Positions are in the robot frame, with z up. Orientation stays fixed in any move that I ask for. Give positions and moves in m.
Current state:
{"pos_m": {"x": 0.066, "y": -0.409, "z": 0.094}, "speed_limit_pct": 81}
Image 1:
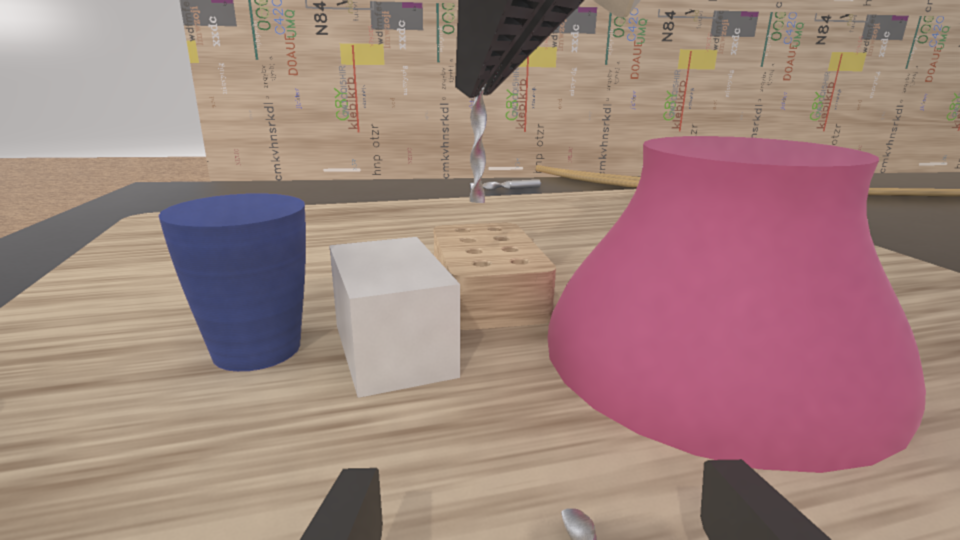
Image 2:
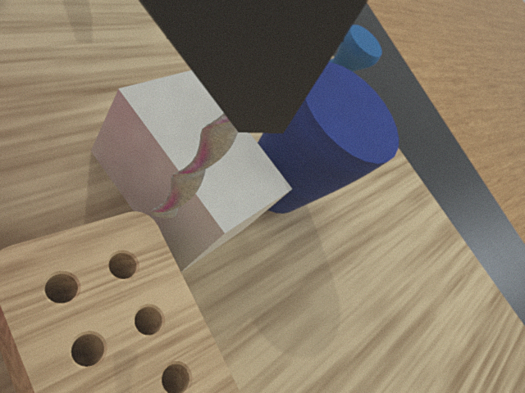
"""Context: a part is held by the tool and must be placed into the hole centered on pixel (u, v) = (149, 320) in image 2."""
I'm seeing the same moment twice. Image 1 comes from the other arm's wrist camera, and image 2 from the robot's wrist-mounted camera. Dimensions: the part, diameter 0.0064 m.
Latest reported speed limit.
81%
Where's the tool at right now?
{"x": 0.066, "y": -0.409, "z": 0.094}
